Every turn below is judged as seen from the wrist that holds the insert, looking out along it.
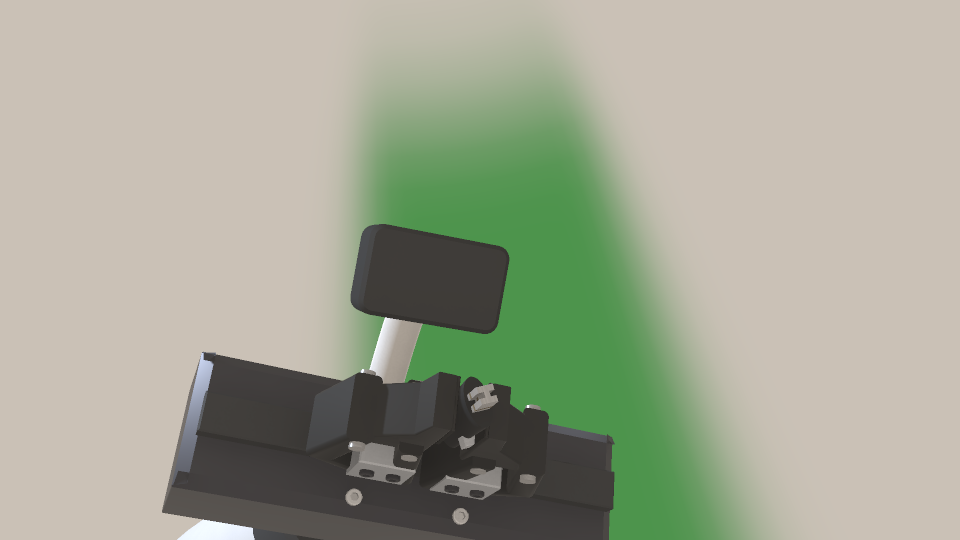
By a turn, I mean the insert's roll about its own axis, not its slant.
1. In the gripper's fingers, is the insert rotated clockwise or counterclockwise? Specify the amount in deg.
Clockwise, 25°
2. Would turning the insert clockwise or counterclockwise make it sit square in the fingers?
Counterclockwise
